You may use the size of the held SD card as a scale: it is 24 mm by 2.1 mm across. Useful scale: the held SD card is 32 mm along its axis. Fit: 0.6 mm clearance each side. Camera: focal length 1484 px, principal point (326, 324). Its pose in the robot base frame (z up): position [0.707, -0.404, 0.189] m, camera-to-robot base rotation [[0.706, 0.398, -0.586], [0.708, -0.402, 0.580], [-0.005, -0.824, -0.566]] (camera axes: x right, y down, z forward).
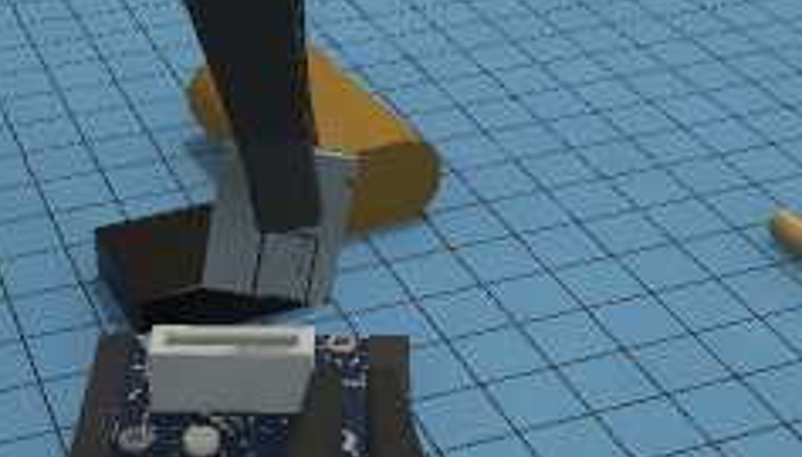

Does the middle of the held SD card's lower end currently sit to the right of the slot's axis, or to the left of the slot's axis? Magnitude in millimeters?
Right, 6.8 mm
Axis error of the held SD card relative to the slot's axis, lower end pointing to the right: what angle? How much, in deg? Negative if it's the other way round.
-10
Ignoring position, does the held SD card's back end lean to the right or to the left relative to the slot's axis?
Right
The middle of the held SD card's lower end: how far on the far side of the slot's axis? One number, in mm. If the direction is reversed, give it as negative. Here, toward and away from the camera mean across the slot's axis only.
-2.7
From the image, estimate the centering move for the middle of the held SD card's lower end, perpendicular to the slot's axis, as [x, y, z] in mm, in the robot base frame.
[-6.5, -3.4, 0.0]
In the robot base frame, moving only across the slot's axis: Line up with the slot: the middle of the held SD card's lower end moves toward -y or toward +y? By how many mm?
-y, 3.4 mm
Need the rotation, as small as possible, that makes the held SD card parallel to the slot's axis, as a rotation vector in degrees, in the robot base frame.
[6, -8, 0]
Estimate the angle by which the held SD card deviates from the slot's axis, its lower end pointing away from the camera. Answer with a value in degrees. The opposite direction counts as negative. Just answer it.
2
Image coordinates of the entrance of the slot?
(231, 339)
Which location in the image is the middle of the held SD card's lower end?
(265, 294)
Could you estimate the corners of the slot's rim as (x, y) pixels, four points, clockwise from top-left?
(167, 334), (297, 335), (296, 345), (165, 343)
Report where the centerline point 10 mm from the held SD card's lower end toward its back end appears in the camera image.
(273, 250)
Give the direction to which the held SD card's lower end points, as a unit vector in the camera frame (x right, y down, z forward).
[-0.17, 0.80, 0.58]
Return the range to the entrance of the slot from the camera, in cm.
28.7 cm
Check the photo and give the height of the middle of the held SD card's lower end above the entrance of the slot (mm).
11.8 mm
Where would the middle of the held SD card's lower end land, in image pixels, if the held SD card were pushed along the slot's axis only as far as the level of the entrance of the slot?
(267, 345)
